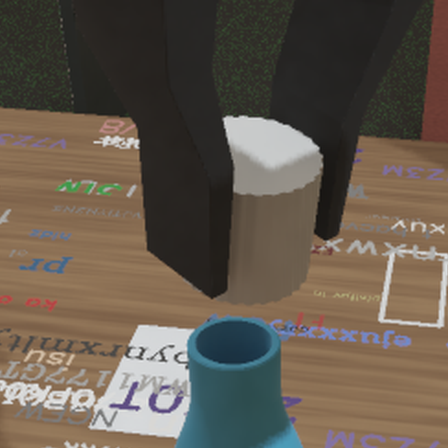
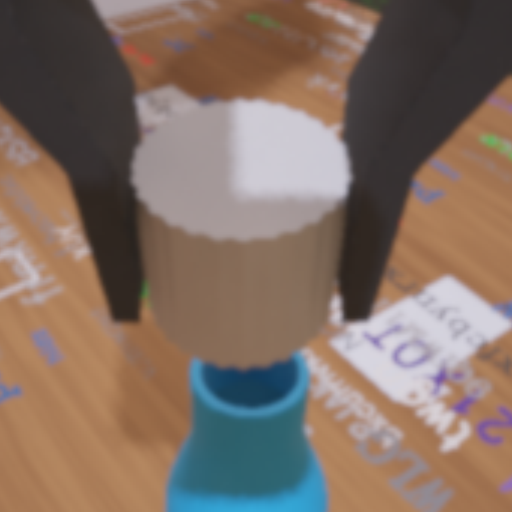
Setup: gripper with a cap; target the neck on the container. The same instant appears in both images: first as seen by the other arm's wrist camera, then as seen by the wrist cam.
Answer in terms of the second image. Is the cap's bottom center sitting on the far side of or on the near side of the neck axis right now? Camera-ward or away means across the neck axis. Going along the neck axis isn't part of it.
near side
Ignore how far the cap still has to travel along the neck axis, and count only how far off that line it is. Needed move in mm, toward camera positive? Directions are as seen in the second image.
-6.2 mm
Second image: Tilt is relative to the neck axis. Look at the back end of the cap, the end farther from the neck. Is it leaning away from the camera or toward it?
Toward it
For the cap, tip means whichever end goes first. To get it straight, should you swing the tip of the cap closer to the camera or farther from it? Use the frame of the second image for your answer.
closer
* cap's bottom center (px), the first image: (242, 263)
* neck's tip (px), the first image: (233, 341)
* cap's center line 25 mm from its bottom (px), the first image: (250, 160)
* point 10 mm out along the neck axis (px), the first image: (232, 305)
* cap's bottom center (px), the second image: (240, 292)
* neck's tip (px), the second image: (250, 371)
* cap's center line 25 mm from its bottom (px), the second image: (240, 170)
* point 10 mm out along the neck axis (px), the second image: (251, 332)
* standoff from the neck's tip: 2.46 cm
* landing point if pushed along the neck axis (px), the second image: (239, 396)
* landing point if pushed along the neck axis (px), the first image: (245, 355)
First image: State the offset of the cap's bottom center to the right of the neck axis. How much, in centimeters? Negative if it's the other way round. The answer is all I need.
0.26
